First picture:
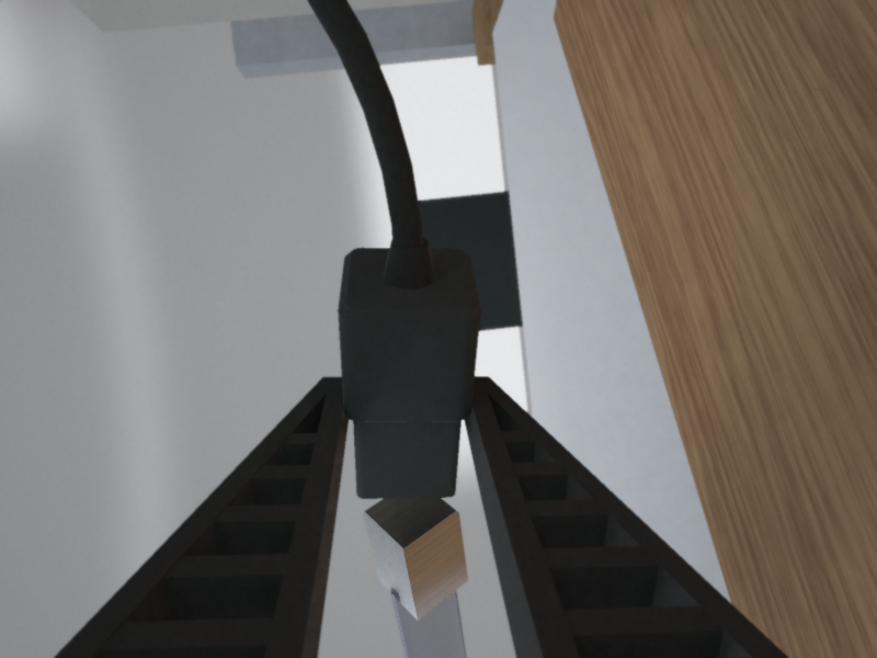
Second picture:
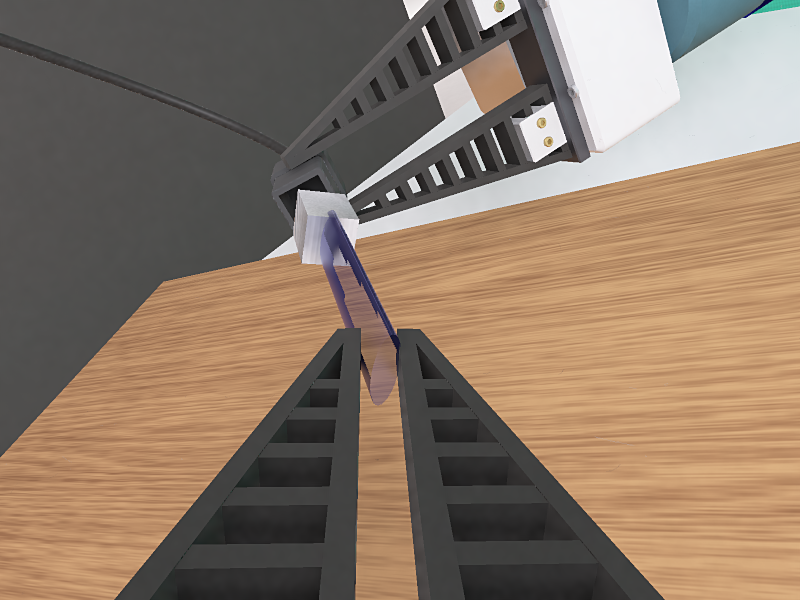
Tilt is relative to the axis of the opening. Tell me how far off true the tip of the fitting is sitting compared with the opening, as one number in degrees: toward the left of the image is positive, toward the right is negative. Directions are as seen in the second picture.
8°
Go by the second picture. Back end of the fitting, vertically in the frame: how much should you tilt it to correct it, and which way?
6°, up
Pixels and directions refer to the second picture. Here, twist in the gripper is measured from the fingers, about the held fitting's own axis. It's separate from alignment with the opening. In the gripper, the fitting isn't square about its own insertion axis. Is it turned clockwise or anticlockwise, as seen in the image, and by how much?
clockwise, 9°
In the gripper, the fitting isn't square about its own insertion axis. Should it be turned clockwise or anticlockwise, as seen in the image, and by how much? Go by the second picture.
anticlockwise, 9°
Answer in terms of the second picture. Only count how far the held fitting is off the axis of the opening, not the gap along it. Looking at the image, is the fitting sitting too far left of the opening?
No
